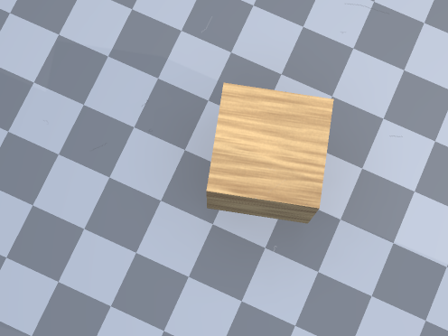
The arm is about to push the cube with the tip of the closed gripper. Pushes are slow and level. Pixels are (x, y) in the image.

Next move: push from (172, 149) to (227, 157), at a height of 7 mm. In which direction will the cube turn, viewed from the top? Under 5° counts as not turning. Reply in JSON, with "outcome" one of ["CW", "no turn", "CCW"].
{"outcome": "no turn"}
